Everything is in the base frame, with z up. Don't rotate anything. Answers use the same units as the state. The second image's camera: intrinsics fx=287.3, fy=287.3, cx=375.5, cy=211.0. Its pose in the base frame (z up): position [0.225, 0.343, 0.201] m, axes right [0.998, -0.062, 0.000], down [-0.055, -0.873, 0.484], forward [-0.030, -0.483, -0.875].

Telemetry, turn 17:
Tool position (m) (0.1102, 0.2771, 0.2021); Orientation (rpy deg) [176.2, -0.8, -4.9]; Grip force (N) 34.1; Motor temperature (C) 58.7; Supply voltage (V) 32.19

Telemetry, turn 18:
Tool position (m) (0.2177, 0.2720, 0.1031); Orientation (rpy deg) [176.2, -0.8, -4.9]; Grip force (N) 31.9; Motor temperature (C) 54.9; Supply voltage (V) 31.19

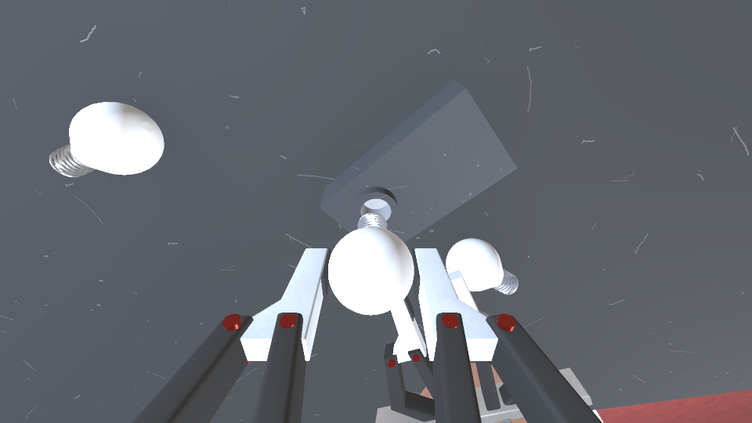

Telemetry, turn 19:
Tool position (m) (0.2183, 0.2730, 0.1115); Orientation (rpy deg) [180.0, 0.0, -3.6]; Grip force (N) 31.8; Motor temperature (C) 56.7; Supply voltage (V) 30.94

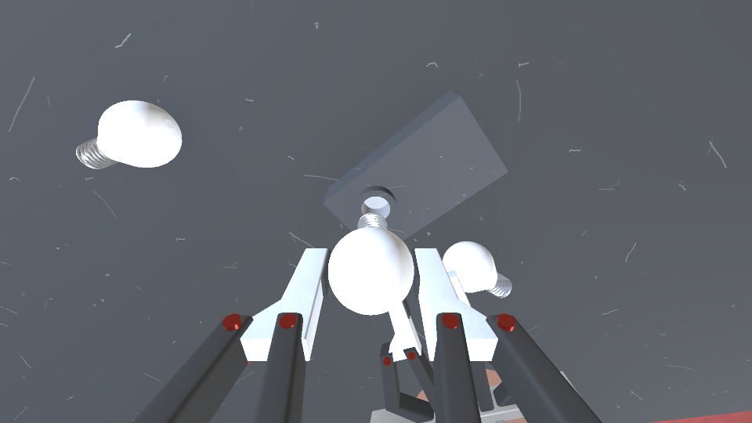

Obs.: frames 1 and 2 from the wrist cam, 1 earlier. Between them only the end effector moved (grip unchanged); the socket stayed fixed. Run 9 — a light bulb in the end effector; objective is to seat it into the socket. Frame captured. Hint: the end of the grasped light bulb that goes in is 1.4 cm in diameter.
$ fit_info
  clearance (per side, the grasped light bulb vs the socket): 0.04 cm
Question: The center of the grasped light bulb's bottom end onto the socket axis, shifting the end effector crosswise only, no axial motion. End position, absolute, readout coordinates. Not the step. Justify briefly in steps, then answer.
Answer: Now at (0.2183, 0.2730, 0.1115)
Move by (0.0016, 0.0000, 0.0000)
x: 0.2183 + 0.0016 = 0.2199
y: 0.2730 + 0.0000 = 0.2730
z: 0.1115 + 0.0000 = 0.1115
Answer: (0.2199, 0.2730, 0.1115)

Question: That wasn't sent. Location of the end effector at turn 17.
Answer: (0.1102, 0.2771, 0.2021)

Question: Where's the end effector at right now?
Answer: (0.2183, 0.2730, 0.1115)
